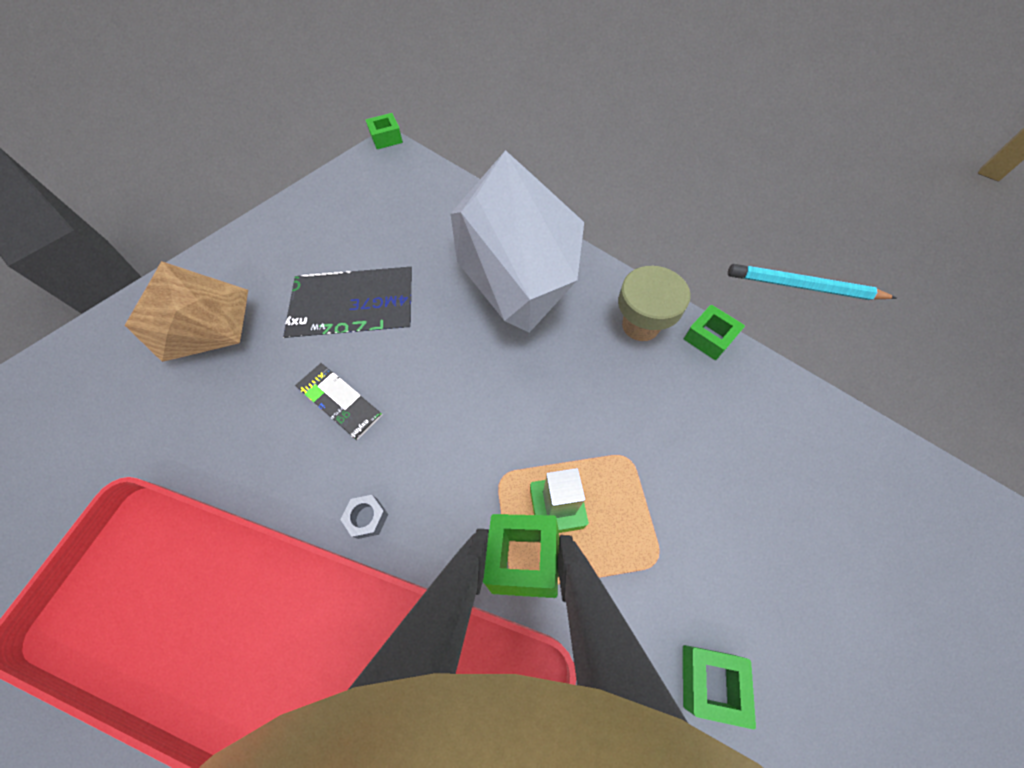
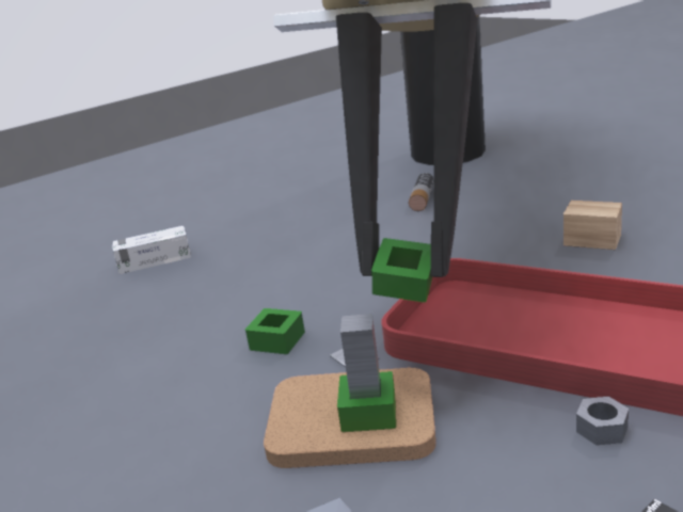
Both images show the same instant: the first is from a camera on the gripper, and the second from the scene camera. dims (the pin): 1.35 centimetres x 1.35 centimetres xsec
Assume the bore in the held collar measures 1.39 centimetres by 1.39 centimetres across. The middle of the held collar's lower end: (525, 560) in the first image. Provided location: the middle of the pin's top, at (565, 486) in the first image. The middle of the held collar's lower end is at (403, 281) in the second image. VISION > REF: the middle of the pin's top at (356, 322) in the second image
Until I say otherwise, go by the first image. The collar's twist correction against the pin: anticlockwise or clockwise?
The twist correction is anticlockwise.

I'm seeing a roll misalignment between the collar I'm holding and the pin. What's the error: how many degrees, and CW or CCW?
12.9° CW

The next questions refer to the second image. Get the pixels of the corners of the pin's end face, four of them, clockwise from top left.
(341, 316), (372, 313), (372, 329), (340, 332)

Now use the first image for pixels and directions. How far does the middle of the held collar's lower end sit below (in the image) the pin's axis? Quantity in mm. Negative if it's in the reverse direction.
29.2

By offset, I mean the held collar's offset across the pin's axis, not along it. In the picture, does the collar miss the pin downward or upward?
It misses downward in the picture.

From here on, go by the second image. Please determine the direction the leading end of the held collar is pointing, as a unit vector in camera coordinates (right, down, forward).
[0.03, 0.78, 0.63]

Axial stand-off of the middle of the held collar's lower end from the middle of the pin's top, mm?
4.4 mm

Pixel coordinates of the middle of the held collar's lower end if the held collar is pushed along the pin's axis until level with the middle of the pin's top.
(404, 289)

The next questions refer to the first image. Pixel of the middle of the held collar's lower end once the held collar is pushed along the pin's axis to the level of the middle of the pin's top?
(525, 561)

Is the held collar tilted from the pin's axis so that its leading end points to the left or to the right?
Right

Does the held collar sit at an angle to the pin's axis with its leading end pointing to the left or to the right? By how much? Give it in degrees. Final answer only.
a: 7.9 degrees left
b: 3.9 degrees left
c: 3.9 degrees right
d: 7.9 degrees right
d

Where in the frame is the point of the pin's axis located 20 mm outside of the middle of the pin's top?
(570, 473)

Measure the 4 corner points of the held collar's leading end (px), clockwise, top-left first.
(497, 527), (559, 529), (557, 598), (490, 594)

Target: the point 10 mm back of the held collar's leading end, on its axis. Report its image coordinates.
(522, 552)

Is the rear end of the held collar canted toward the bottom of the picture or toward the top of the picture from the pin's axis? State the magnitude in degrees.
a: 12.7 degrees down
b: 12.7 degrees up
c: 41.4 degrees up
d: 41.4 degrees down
b

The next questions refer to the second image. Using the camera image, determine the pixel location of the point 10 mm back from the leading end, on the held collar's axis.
(404, 264)
